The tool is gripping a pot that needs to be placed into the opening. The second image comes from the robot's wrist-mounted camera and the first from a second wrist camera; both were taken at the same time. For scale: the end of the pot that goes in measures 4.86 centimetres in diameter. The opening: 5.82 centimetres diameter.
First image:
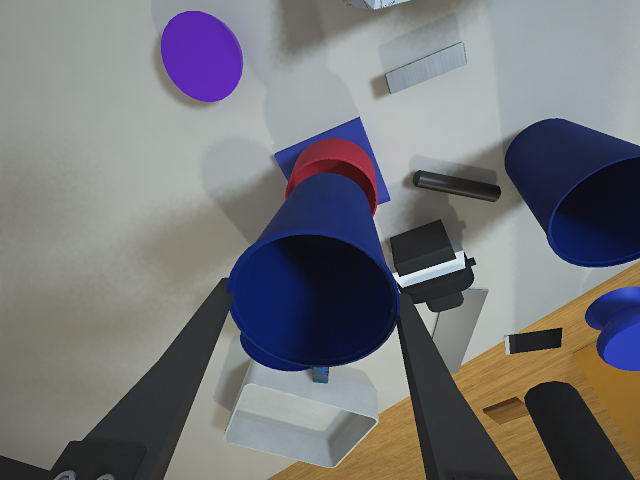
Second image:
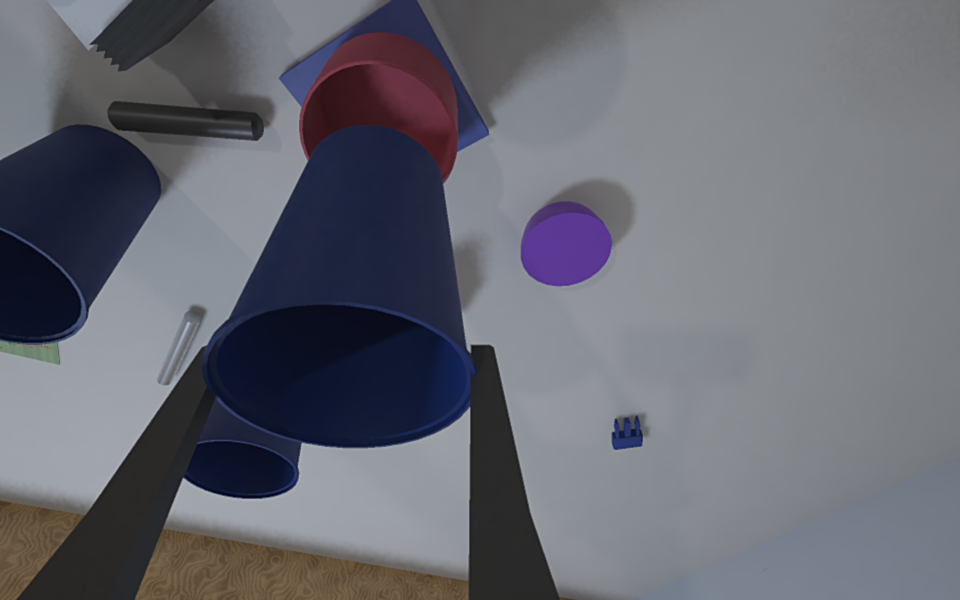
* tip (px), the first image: [328, 212]
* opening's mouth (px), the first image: [330, 201]
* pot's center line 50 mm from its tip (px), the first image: [320, 258]
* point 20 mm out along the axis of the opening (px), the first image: [329, 217]
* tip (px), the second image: [376, 187]
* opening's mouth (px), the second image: [379, 143]
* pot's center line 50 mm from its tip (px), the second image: [361, 288]
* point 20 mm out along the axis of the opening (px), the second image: [373, 167]
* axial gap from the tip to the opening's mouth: 24.6 mm
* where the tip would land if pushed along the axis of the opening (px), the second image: [383, 156]
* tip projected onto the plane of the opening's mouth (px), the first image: [330, 193]
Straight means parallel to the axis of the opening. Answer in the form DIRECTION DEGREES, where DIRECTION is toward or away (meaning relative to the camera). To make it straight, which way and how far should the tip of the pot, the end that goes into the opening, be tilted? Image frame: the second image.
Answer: away 5
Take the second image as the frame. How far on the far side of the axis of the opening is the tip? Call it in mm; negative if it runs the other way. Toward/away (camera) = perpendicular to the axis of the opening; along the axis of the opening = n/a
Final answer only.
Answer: 5.1
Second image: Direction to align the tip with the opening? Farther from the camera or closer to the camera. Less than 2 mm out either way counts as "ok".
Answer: closer
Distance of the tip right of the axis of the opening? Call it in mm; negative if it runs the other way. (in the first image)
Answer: -0.9
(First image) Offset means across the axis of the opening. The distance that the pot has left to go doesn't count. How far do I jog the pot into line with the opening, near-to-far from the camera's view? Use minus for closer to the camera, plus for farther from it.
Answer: +5.7 mm
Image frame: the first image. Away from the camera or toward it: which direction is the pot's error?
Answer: Toward the camera.
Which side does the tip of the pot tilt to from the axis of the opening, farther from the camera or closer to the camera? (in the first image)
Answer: farther
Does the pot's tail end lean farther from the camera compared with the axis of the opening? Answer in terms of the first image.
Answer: no
